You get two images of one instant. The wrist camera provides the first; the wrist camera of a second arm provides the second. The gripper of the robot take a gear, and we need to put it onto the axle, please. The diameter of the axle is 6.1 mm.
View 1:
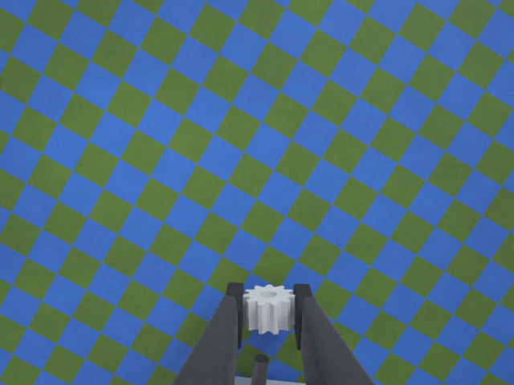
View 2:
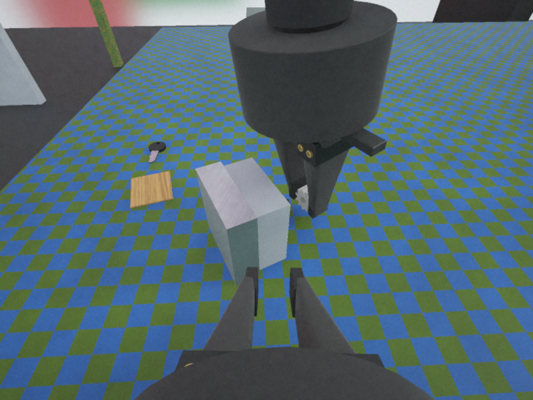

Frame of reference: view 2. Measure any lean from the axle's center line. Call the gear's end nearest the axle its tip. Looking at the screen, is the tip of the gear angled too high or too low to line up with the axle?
Too low

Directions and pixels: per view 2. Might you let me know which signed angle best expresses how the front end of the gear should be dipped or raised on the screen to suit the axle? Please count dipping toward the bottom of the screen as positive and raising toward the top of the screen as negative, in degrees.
-6°

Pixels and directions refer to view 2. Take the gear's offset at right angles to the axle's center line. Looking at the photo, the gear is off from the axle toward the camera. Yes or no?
No

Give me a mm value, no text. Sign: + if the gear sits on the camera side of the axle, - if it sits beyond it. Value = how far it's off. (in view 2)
-1.7

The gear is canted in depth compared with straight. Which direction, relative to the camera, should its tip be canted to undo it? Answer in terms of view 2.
Away from the camera
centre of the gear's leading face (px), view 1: (269, 321)
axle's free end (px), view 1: (261, 358)
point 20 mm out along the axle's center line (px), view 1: (267, 311)
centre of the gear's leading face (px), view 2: (303, 200)
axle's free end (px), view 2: (288, 201)
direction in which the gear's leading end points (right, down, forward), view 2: [-0.82, 0.39, -0.41]
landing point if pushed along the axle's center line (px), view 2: (288, 205)
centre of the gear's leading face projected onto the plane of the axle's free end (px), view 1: (265, 354)

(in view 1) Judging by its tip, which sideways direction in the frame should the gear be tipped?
Left
